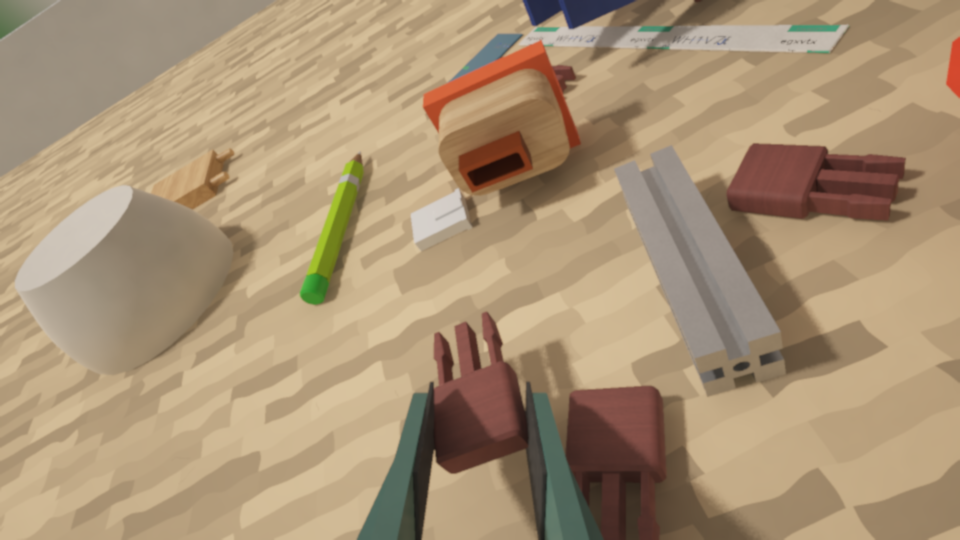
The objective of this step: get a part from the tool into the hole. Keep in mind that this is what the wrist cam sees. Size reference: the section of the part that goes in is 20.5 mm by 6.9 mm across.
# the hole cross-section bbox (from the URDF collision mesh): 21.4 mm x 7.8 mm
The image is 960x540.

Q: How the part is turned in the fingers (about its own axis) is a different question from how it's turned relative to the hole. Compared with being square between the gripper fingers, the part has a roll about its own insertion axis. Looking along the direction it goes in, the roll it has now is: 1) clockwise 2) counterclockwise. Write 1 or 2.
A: 2

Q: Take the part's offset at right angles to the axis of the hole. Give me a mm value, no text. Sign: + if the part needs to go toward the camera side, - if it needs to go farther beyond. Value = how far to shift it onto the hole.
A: 11.2

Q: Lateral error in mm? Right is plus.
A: -13.1 mm

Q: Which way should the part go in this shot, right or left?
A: It should go right.

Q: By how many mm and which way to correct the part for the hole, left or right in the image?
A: 13.1 mm right

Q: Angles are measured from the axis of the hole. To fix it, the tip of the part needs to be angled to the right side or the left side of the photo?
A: It needs to be angled to the right side.

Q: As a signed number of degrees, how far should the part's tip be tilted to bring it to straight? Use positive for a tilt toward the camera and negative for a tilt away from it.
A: +2°

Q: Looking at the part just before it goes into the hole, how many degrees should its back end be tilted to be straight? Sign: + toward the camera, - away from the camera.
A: -2°
